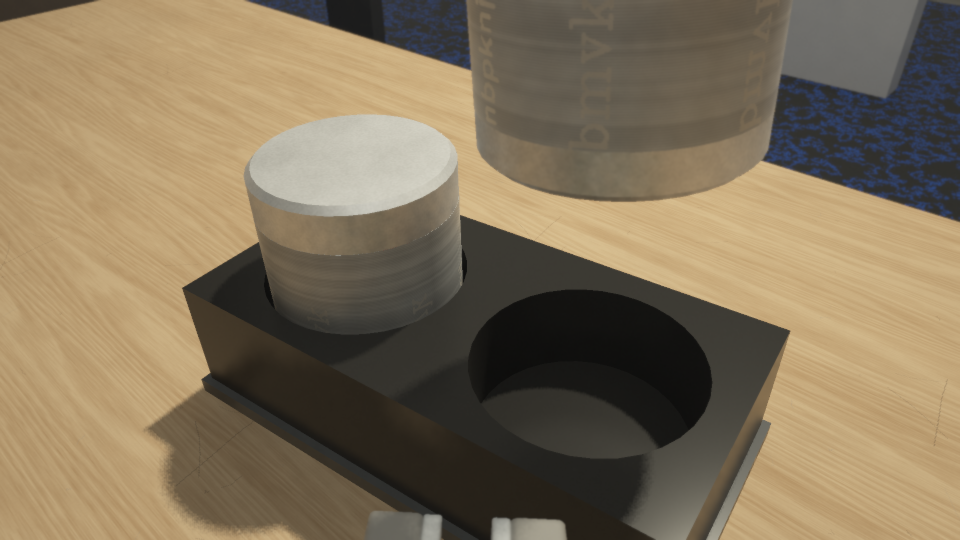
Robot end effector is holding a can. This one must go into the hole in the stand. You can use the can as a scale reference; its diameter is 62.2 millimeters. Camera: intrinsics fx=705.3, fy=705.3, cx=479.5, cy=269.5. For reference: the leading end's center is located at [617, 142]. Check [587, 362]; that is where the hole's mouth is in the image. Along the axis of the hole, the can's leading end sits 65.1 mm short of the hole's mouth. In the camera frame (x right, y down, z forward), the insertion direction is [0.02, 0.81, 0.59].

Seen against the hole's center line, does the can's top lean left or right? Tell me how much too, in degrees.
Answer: left, 3°

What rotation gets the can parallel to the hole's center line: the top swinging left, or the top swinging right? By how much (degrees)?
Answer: right, 3°

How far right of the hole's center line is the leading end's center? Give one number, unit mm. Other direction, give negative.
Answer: 1.7

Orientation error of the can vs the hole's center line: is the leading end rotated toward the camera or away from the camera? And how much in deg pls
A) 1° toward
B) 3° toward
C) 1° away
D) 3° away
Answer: B

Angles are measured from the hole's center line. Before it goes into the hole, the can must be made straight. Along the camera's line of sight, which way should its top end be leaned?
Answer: Toward the camera

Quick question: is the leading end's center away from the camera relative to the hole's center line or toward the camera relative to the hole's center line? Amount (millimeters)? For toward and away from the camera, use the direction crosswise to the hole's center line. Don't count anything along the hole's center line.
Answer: away, 1.6 mm
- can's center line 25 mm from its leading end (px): [622, 26]
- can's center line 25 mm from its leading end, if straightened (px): [629, 28]
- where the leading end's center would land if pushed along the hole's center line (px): [594, 359]
